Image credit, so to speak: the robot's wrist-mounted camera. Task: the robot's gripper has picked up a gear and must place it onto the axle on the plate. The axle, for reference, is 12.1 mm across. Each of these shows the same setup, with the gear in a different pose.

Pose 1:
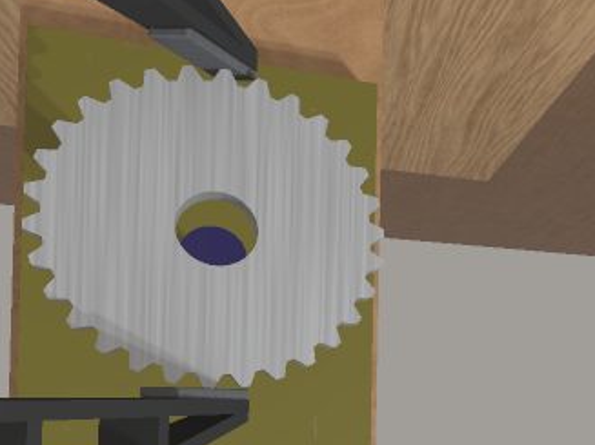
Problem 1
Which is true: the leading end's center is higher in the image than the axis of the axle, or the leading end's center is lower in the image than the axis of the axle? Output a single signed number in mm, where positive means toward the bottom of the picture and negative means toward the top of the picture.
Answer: -1.5
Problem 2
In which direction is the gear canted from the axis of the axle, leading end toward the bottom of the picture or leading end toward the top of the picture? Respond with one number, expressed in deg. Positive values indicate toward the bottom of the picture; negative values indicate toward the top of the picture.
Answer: -2
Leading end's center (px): [216, 235]
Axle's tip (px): [213, 256]
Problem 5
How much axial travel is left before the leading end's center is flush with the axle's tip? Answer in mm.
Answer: Hard to tell from nearly end-on: about 11 to 34 mm. A side view would help.

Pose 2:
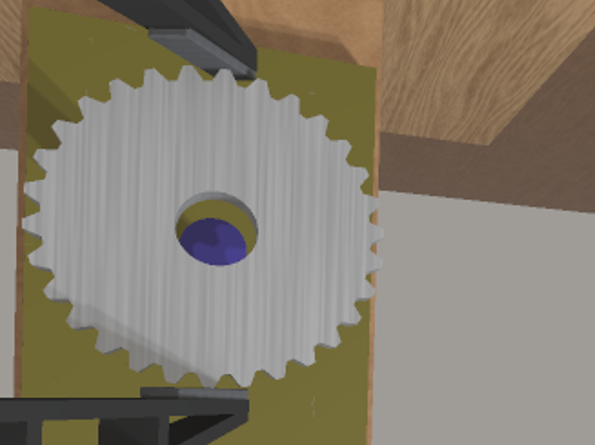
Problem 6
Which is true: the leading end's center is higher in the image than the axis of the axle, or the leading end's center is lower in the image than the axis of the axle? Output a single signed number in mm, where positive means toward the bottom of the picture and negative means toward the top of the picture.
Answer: 0.0
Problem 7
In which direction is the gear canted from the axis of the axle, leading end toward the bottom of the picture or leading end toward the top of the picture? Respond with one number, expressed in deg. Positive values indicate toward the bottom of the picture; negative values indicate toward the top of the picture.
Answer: 0
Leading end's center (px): [216, 235]
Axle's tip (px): [213, 248]
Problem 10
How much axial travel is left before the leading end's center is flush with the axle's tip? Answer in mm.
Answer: Hard to tell from nearly end-on: about 16 to 39 mm. A side view would help.

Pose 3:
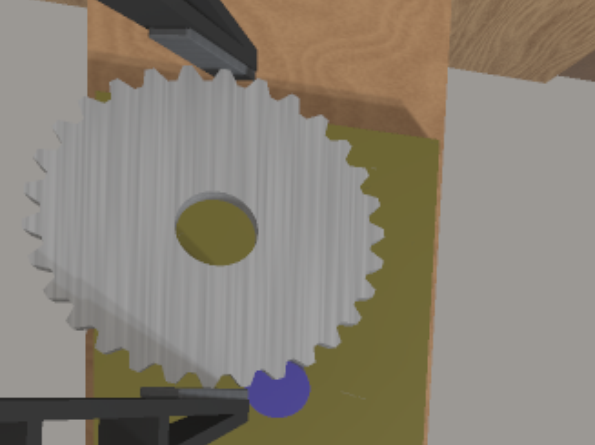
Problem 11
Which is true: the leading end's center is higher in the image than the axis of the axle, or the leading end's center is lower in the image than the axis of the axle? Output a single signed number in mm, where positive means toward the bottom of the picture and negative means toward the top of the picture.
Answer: -31.0
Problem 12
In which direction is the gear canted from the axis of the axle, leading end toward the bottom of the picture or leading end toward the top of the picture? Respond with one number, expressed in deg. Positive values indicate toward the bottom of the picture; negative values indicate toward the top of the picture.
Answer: 8
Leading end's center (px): [216, 235]
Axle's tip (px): [277, 388]
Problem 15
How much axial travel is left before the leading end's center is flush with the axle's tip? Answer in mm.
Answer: Hard to tell from nearly end-on: about 8 to 31 mm. A side view would help.

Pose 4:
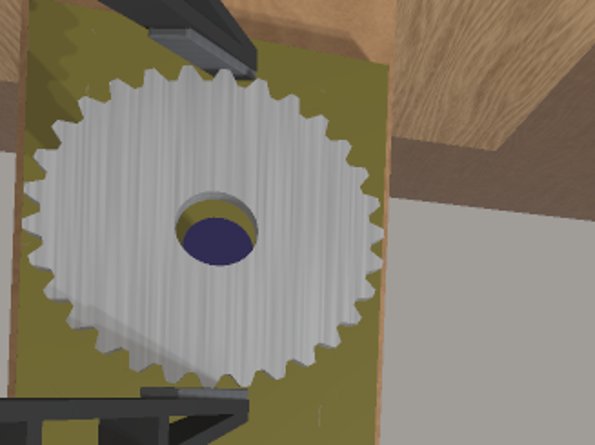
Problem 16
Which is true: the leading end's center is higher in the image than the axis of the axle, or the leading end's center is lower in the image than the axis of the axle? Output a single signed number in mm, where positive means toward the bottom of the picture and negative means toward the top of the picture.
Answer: -1.4
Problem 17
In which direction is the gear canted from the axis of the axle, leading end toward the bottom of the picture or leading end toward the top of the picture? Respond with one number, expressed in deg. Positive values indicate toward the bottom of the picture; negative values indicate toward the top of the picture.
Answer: 0
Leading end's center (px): [216, 235]
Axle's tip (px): [218, 249]
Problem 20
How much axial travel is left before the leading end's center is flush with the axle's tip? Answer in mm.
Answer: Hard to tell from nearly end-on: about 4 to 27 mm. A side view would help.

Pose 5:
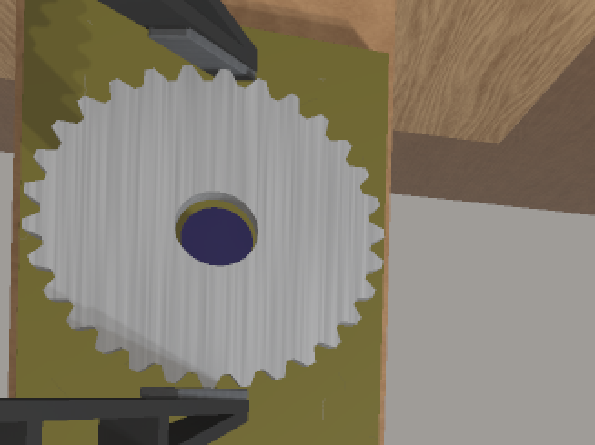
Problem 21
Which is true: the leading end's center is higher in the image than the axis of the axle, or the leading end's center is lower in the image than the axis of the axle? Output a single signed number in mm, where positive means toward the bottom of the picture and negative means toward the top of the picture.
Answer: 0.0
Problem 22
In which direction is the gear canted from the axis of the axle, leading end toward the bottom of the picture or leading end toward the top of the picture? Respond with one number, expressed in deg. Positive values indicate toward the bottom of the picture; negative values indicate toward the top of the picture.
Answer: 0
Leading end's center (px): [216, 235]
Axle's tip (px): [217, 239]
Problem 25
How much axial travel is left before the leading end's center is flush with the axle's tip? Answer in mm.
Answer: Hard to tell from nearly end-on: about 1 to 23 mm. A side view would help.

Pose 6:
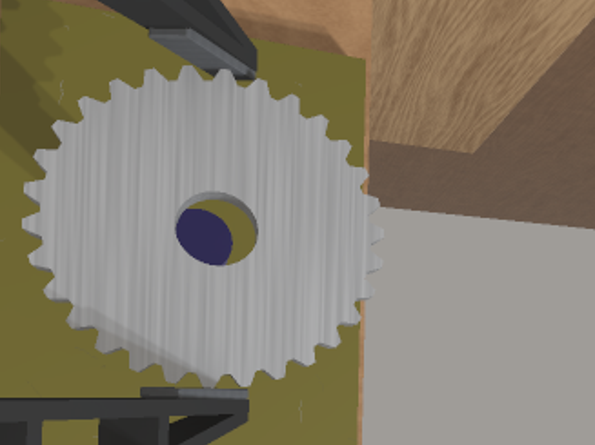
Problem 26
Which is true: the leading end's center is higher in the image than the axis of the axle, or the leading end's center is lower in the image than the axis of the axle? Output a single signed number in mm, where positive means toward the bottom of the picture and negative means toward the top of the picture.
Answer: 0.3
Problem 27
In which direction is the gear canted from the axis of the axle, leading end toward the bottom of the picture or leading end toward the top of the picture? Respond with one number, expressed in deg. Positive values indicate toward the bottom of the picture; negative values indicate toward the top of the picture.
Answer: -1
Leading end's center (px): [216, 235]
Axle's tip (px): [197, 240]
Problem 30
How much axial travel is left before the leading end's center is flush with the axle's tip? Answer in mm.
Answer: Hard to tell from nearly end-on: about 5 to 28 mm. A side view would help.

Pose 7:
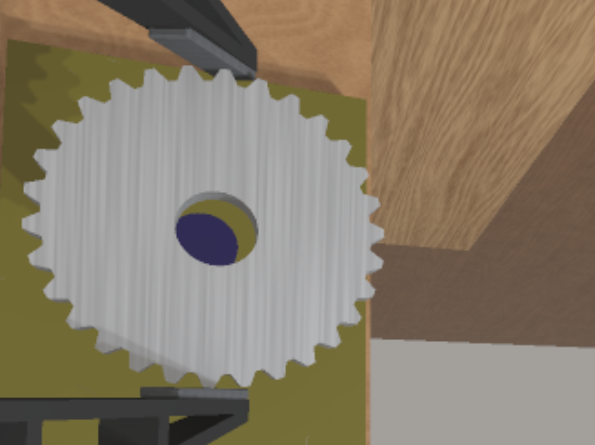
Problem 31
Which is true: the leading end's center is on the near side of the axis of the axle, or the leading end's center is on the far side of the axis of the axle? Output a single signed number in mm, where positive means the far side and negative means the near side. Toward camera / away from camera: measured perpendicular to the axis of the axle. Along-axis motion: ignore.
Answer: 0.4
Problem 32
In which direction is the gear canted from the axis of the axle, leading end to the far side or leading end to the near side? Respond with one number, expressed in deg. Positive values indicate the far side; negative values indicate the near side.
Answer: 8
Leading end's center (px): [216, 235]
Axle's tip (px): [202, 244]
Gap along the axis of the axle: 6.4 mm

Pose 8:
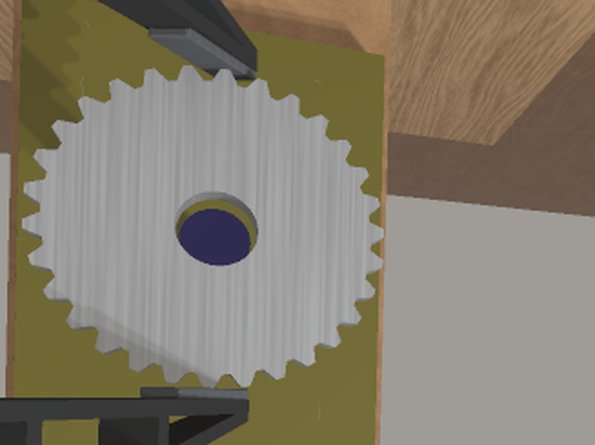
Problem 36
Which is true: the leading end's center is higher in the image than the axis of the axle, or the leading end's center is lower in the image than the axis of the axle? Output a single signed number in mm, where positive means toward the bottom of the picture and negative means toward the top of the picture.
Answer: 0.0
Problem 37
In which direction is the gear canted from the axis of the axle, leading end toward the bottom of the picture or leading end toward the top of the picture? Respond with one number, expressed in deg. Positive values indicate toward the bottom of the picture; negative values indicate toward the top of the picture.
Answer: 0
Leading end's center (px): [216, 235]
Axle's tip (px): [215, 240]
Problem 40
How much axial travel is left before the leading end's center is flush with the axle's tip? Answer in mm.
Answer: Hard to tell from nearly end-on: about 3 to 25 mm. A side view would help.
